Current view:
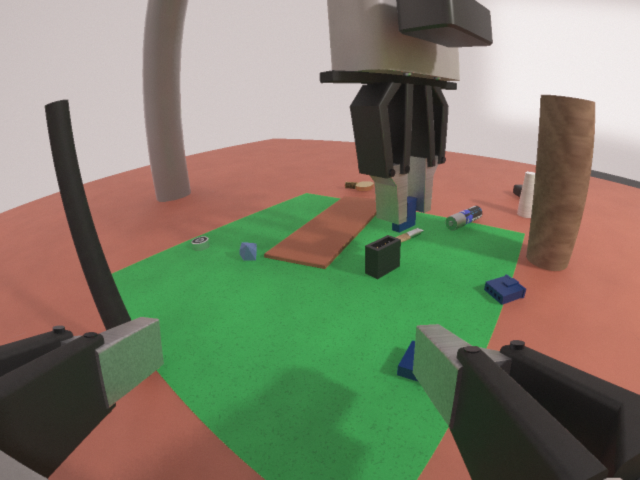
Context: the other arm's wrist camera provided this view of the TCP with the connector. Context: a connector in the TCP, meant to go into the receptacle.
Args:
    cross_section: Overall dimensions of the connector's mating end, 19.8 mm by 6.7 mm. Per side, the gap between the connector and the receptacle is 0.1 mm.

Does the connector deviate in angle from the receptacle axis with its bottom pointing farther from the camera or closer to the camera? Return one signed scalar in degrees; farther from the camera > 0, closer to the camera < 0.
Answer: 0

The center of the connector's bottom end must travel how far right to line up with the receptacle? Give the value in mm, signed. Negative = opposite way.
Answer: -15

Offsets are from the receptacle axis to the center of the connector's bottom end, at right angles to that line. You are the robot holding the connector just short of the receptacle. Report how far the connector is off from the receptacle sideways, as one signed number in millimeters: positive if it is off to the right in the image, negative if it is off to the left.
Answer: +15 mm

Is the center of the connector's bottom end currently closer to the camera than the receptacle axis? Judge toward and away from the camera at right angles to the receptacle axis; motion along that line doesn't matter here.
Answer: No

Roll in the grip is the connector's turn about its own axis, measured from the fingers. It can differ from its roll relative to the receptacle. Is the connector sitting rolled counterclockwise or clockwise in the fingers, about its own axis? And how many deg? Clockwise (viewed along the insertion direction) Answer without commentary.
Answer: 0 degrees
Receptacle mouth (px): (383, 242)
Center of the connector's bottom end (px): (404, 227)
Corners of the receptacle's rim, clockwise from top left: (370, 245), (388, 236), (395, 239), (377, 248)
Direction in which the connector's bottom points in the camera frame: [0.06, 0.92, 0.39]
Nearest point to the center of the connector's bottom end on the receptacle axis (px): (383, 233)
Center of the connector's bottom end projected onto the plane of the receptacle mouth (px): (403, 237)
